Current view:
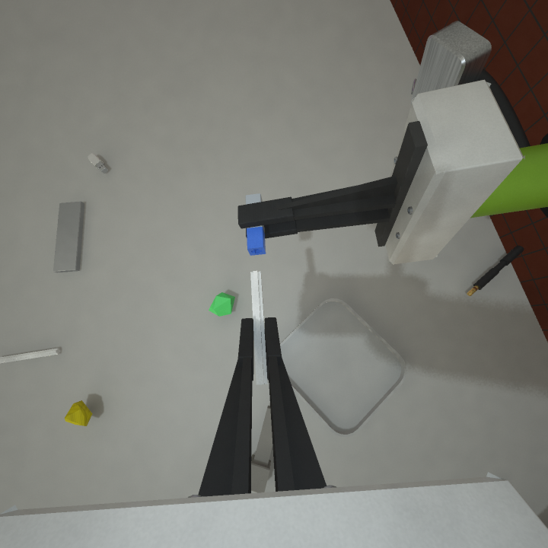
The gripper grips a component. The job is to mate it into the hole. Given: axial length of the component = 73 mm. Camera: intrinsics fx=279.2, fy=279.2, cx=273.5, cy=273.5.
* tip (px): (255, 272)
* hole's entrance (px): (256, 251)
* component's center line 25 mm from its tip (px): (257, 307)
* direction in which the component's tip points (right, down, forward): [-0.07, -0.95, 0.30]
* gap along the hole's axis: 18.0 mm
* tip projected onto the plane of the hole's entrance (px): (254, 249)

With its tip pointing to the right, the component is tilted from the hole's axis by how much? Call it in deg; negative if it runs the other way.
-1

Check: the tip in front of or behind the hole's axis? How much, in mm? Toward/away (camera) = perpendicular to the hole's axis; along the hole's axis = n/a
4.0 mm in front

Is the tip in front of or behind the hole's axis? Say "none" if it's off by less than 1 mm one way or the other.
in front

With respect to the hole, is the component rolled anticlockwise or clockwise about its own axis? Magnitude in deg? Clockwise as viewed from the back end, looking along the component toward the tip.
Hard to tell from this view: probably between 18 deg clockwise and 28 deg anticlockwise. A closer look or another angle would help.

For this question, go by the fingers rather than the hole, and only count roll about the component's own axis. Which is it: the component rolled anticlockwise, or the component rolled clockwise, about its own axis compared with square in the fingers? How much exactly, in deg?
Can't tell exactly from this view: somewhere between 9 deg clockwise and 37 deg anticlockwise. A closer look or another angle would help.

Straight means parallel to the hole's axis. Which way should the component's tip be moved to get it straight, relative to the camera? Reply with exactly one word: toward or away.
away

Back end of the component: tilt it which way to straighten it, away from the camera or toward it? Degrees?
Toward the camera, 3°
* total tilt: 3 deg
